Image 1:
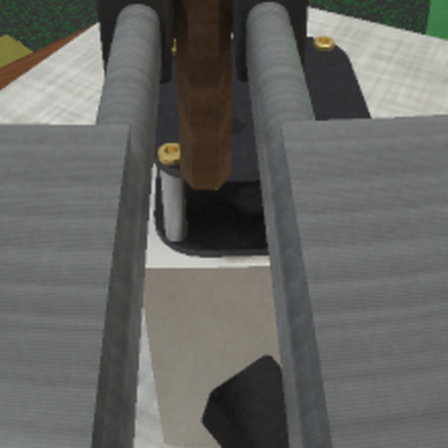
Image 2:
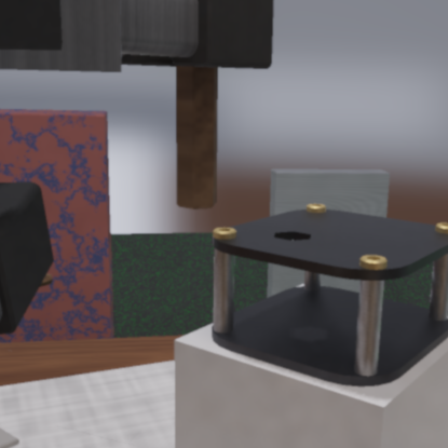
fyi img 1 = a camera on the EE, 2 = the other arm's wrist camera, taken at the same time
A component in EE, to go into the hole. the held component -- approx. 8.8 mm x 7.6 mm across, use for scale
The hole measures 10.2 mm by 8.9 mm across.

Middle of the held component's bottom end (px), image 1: [205, 176]
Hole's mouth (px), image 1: [226, 121]
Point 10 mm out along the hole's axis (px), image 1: [226, 84]
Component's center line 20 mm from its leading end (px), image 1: [204, 82]
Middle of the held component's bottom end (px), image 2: [196, 205]
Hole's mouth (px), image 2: [292, 235]
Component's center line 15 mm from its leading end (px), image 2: [197, 133]
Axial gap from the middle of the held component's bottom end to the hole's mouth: 11 mm
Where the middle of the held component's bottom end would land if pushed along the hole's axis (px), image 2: [196, 256]
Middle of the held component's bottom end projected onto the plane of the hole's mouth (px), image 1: [206, 219]
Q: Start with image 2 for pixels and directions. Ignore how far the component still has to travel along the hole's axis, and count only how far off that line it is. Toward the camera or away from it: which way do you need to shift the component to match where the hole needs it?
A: Away
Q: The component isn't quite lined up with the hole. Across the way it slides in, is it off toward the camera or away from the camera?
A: toward
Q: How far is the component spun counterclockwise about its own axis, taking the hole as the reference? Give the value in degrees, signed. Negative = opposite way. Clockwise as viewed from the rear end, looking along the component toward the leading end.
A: 0
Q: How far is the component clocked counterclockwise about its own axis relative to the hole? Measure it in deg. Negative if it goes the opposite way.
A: 0
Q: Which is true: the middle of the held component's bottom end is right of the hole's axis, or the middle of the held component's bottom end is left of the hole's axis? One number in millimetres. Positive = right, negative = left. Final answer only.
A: -22
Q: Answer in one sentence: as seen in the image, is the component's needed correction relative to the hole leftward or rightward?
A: Its needed correction is rightward.
